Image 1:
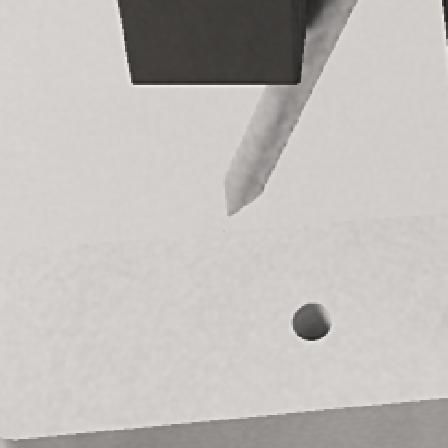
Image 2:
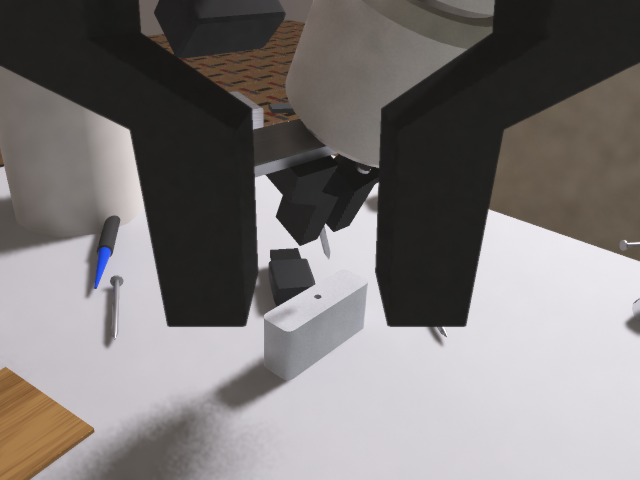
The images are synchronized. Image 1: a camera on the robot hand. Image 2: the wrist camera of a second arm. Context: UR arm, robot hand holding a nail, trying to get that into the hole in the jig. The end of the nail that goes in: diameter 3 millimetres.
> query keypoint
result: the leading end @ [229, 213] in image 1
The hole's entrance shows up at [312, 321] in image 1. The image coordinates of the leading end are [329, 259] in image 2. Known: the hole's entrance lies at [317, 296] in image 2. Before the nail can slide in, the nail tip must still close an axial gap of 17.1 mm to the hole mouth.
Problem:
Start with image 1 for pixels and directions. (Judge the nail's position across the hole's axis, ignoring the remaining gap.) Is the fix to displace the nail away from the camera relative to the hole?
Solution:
No

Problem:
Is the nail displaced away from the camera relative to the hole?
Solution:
Yes

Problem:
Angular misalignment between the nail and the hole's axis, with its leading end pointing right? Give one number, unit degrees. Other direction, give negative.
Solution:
-18
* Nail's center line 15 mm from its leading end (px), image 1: [282, 101]
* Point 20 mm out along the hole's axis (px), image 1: [302, 196]
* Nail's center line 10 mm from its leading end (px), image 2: [324, 242]
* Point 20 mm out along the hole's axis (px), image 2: [319, 257]
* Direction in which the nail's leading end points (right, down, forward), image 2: [0.19, 0.75, 0.64]
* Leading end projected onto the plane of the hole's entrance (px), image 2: [327, 292]
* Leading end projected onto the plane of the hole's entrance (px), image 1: [246, 318]

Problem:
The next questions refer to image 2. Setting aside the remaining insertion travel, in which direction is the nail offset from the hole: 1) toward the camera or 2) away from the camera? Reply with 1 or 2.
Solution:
2

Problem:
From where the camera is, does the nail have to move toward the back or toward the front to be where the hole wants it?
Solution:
front
